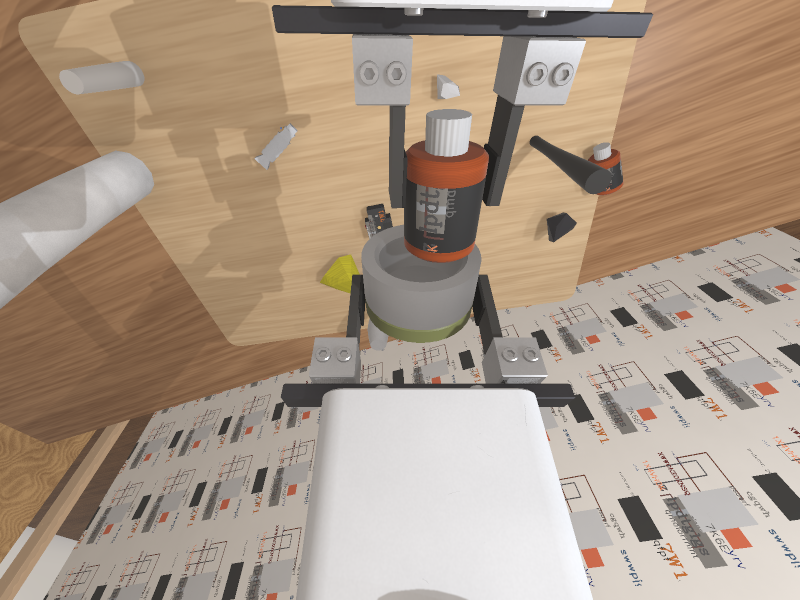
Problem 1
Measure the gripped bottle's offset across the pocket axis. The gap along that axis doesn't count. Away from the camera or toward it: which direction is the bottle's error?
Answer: Away from the camera.
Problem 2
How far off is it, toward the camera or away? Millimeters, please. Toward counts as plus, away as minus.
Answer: -6.8 mm
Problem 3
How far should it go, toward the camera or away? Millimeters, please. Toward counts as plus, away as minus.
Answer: +6.8 mm
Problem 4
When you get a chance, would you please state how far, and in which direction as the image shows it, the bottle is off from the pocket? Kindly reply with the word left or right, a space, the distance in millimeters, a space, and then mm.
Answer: right 7.9 mm
